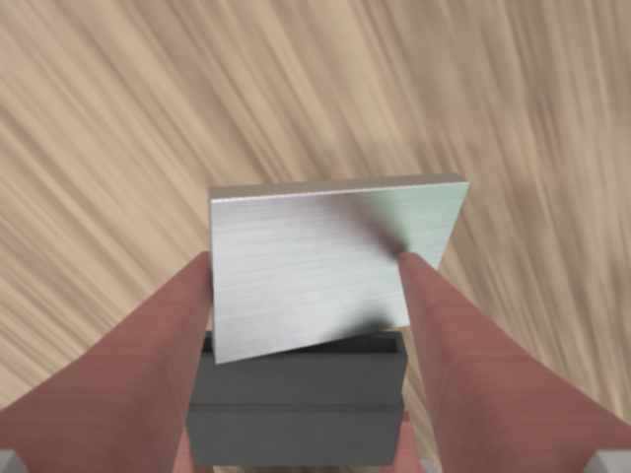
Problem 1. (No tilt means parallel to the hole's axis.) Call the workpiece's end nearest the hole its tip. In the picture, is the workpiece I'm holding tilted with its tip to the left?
Yes
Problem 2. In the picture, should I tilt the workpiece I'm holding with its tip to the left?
No
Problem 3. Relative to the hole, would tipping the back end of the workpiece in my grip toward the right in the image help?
No
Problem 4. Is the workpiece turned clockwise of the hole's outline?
No.
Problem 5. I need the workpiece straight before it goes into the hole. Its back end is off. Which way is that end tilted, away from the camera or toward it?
Toward the camera.
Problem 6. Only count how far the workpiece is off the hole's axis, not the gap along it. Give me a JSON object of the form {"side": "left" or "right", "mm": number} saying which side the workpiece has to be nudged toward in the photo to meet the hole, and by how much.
{"side": "left", "mm": 7.0}
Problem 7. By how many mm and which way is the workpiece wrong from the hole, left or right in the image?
7.0 mm right
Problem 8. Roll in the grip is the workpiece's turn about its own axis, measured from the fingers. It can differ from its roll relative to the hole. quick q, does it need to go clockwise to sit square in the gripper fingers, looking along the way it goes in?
yes
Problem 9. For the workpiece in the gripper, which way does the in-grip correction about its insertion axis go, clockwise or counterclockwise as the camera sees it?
clockwise
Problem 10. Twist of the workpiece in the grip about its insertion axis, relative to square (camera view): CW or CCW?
CCW
